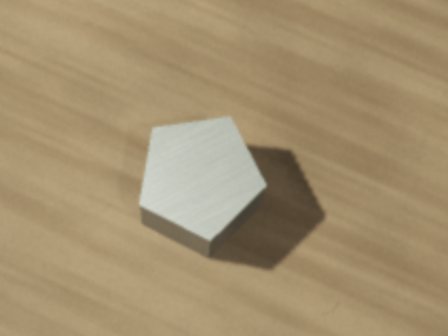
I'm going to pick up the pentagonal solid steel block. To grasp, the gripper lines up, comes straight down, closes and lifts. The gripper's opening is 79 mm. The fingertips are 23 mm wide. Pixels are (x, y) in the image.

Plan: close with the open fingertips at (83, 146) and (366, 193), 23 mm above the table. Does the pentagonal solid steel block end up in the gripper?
Yes.
